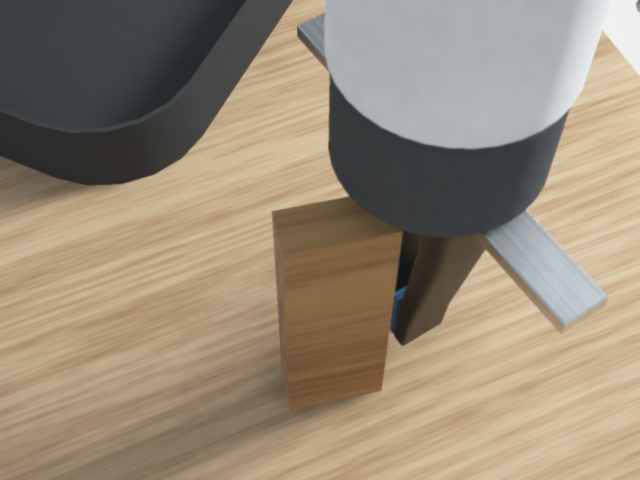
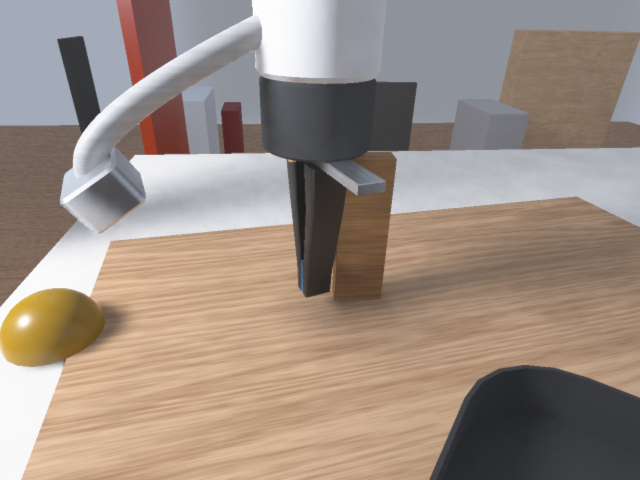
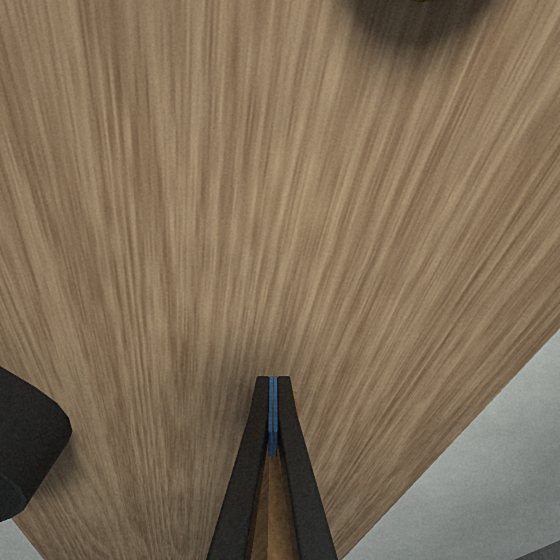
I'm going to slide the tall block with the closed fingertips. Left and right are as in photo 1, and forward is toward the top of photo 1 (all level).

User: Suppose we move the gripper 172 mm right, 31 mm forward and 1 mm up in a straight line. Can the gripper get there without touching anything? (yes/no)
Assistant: no
